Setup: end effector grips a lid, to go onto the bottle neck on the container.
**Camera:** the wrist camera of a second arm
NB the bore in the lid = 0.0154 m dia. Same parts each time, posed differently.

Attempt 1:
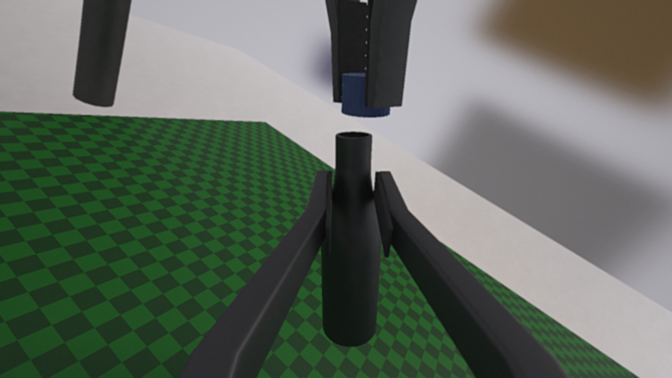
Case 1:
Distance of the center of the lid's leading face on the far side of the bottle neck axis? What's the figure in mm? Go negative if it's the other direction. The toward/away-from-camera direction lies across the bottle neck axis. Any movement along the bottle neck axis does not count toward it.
4.8
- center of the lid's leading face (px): (365,112)
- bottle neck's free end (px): (353,134)
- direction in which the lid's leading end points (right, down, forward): [-0.02, 0.90, 0.43]

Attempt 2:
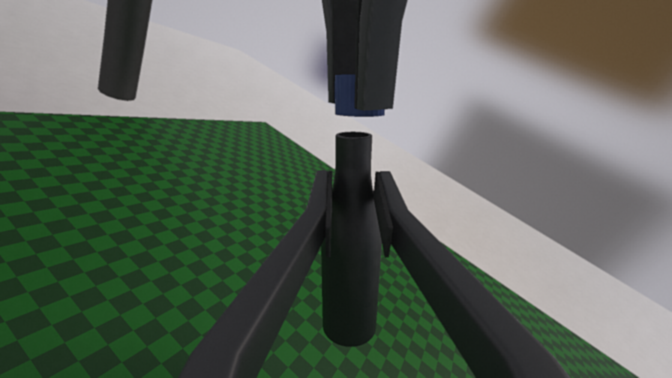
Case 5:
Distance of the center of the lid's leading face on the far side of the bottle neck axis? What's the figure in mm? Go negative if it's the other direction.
1.2
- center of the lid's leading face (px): (359,114)
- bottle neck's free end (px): (353,134)
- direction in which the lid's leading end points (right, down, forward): [-0.01, 0.94, 0.33]

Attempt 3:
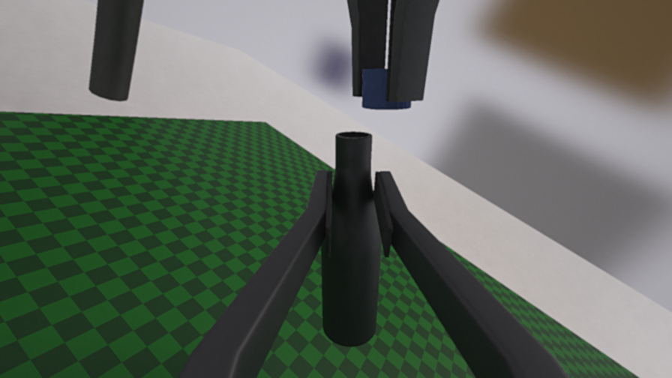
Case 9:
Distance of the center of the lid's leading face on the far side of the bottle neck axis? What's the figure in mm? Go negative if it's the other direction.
6.9
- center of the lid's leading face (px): (386,107)
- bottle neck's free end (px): (353,134)
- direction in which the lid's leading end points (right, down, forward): [0.01, 0.93, 0.38]

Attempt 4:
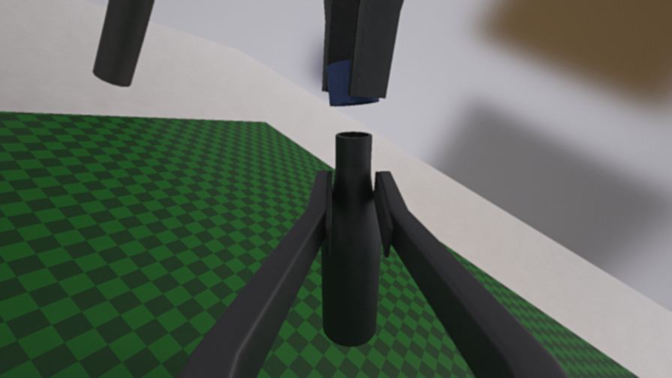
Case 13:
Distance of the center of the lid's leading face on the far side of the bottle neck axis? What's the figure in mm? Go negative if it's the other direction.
2.5
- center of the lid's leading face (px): (354,103)
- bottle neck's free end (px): (353,134)
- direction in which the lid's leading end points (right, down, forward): [0.08, 0.98, 0.20]
